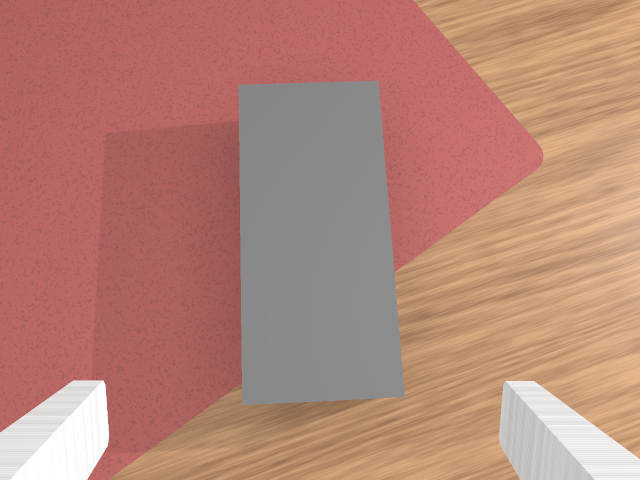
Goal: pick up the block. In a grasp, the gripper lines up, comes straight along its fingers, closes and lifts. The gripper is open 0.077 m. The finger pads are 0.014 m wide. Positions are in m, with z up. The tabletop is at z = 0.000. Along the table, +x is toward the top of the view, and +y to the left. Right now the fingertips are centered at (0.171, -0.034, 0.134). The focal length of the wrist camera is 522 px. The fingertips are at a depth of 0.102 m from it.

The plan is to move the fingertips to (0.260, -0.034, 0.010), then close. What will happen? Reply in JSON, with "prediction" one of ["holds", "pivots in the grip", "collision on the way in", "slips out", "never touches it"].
{"prediction": "holds"}

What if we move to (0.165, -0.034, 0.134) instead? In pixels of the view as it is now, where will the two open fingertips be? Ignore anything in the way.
(104, 443) and (503, 442)

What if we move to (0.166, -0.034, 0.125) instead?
(120, 433) and (488, 432)

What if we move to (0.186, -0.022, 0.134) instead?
(49, 332) and (432, 333)

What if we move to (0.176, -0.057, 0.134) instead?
(222, 383) and (607, 384)

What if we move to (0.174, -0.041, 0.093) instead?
(187, 389) and (469, 389)

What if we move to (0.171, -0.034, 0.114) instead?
(139, 406) and (470, 406)

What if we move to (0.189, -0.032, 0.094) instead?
(156, 333) and (435, 334)
